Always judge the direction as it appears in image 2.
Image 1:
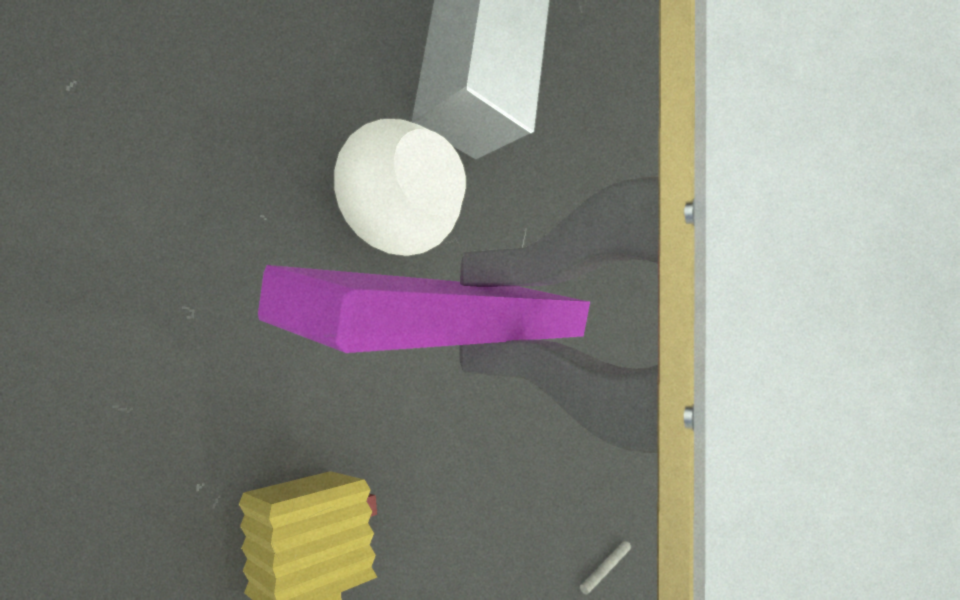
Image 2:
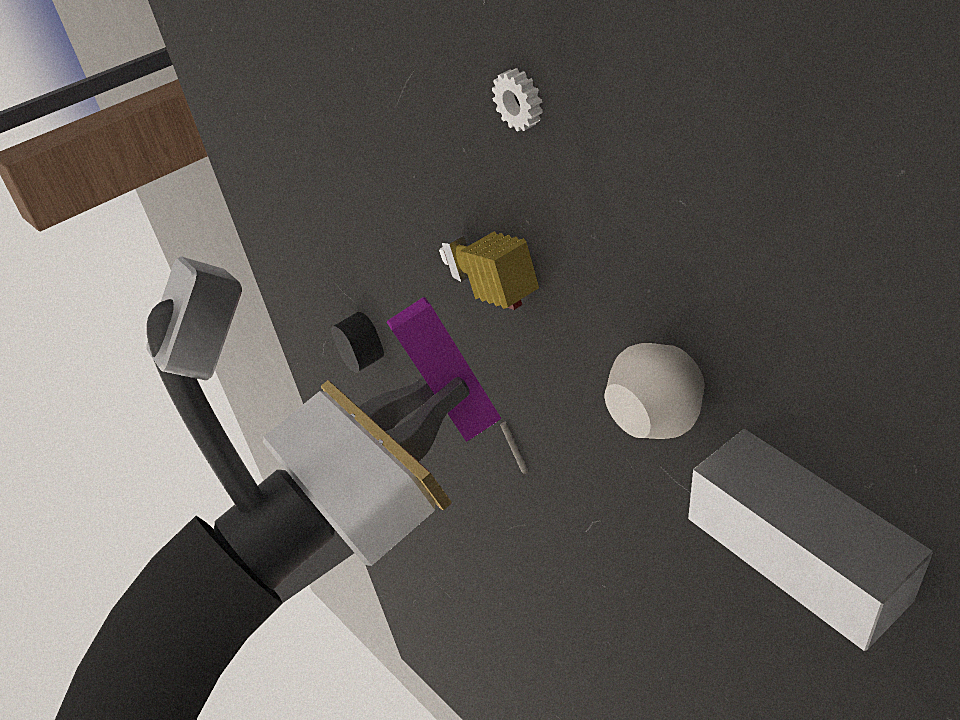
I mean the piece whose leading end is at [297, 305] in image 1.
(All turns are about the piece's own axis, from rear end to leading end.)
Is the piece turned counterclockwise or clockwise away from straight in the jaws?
clockwise
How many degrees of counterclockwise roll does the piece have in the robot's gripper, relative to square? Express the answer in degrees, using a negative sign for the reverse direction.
-11
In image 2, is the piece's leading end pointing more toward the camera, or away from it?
toward
